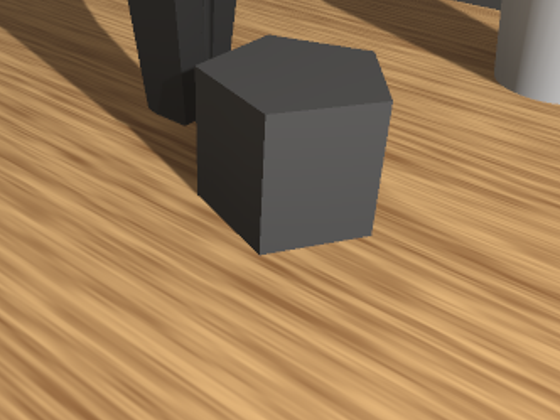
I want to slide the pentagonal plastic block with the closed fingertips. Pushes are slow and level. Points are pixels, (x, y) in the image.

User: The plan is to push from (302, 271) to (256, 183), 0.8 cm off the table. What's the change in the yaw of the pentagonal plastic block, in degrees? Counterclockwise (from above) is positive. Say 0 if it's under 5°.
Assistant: -34
